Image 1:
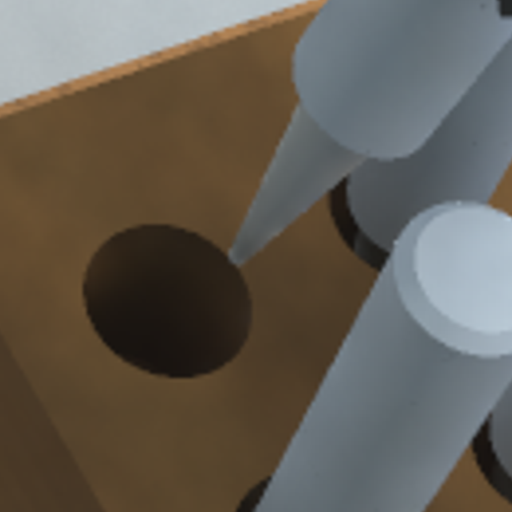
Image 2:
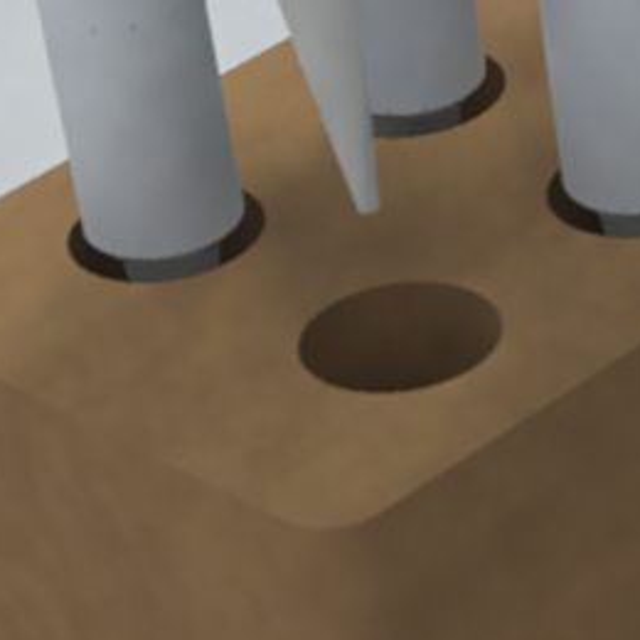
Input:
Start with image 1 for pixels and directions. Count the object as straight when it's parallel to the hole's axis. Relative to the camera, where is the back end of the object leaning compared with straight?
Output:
Away from the camera
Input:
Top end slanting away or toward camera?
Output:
away
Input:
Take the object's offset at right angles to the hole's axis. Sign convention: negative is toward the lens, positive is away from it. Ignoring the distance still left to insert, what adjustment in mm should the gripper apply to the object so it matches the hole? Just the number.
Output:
-1
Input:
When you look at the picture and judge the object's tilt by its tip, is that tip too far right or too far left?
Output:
The tip is too far left.
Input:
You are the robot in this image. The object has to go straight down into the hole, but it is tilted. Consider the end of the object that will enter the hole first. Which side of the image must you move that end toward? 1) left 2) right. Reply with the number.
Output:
2
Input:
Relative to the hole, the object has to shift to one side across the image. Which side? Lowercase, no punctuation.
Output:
left
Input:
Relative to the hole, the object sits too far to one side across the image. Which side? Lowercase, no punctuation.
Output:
right
